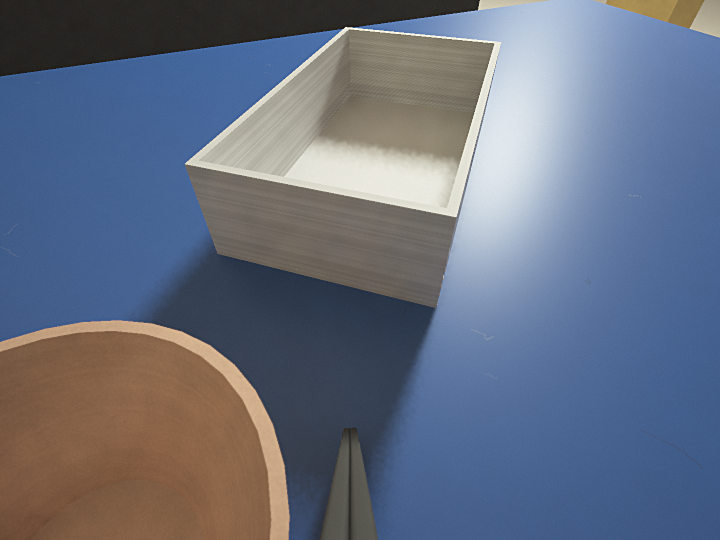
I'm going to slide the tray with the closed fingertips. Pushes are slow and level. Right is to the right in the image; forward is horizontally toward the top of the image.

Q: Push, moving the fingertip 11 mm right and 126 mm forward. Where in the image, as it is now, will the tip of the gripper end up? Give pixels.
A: (374, 202)

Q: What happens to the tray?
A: It slides along with almost no turn.
